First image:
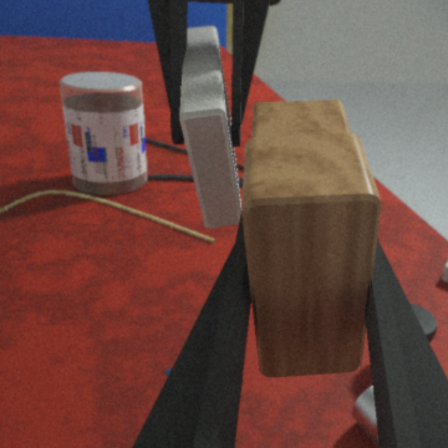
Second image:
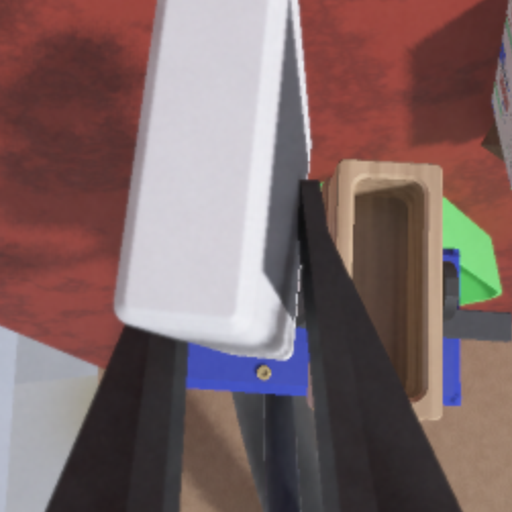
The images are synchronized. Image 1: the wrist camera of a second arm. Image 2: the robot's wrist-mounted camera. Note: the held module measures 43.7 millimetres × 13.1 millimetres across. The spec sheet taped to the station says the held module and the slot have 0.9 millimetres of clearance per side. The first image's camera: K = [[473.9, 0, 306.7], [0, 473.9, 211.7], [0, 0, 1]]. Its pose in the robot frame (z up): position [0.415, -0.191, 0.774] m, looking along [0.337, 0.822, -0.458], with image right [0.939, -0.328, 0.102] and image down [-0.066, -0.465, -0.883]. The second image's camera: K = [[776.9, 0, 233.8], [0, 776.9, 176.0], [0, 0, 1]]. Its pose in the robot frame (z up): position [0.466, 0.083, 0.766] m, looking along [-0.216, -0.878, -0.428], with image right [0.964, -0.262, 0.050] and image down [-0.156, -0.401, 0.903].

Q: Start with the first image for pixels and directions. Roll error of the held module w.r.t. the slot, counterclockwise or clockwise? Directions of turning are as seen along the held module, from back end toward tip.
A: clockwise
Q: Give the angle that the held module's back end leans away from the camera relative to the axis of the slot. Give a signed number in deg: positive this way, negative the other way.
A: 1
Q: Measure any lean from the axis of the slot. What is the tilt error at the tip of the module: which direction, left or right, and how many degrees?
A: Right, 6°
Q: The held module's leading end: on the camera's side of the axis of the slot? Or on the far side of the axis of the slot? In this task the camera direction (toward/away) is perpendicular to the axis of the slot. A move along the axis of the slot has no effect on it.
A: far side
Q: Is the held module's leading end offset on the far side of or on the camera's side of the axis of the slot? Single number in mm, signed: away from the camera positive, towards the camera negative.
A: 7
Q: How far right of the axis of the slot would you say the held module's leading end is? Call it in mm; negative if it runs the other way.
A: -25
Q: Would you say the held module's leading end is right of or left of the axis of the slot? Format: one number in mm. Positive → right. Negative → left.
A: -25
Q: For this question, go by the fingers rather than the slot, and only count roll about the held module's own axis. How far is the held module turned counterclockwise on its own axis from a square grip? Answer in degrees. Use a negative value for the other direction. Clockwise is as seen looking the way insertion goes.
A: -7
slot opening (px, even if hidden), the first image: (298, 186)
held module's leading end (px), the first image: (214, 176)
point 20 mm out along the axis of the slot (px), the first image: (294, 150)
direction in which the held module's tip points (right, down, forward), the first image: [0.18, 0.61, -0.77]
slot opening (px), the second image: (388, 283)
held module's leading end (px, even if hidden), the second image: (268, 242)
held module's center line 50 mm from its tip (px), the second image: (238, 175)
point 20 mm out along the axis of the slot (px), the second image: (407, 270)
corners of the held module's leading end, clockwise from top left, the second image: (253, 140), (304, 143), (285, 352), (231, 347)
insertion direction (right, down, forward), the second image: [0.02, 0.25, 0.97]
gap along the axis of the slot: 14 mm
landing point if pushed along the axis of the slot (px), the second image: (267, 253)
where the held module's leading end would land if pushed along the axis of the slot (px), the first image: (210, 204)
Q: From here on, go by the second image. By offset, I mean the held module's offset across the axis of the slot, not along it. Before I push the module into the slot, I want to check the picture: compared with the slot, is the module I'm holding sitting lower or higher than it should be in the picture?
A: higher
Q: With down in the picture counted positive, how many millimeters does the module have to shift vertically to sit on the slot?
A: 6 mm
